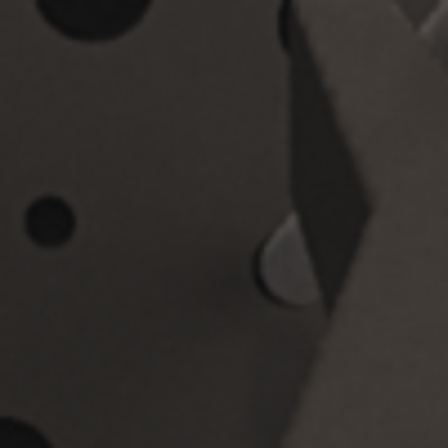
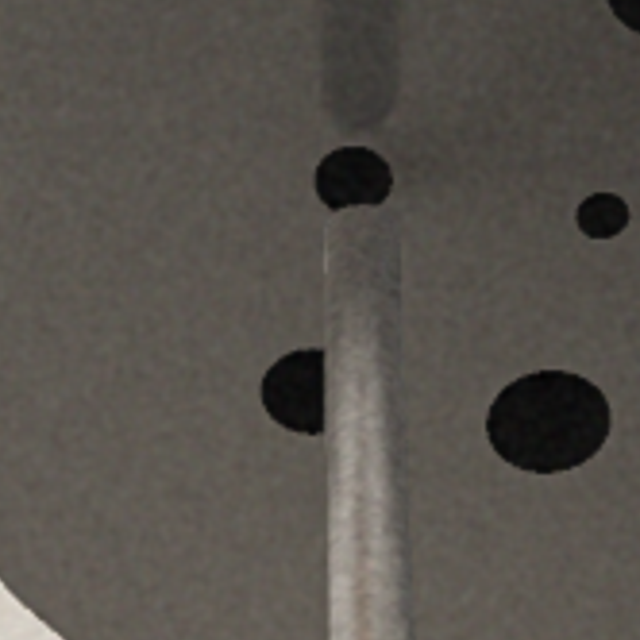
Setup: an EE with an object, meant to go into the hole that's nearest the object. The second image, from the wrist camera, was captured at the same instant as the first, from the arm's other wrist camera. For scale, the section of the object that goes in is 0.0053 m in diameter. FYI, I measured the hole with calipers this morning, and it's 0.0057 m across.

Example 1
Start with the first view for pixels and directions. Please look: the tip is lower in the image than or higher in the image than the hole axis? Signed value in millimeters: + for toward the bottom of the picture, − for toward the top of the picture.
-1.0

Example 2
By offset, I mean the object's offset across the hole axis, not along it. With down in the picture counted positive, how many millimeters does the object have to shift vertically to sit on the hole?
1.0 mm
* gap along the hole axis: 5.6 mm
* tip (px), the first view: (297, 266)
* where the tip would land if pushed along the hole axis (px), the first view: (283, 256)

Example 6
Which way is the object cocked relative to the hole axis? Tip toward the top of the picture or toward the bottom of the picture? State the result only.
down

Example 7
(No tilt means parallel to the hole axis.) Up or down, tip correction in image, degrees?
Up 18°
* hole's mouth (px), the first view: (289, 269)
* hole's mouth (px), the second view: (353, 180)
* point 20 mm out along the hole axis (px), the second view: (358, 327)
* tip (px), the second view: (361, 230)

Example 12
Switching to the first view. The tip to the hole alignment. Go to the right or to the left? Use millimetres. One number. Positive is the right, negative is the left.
0.5

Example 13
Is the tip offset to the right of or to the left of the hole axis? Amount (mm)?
left, 0.5 mm
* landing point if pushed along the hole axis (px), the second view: (360, 192)
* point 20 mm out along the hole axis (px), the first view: (348, 312)

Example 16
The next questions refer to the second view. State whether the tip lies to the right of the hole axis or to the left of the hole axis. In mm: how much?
right, 0.5 mm
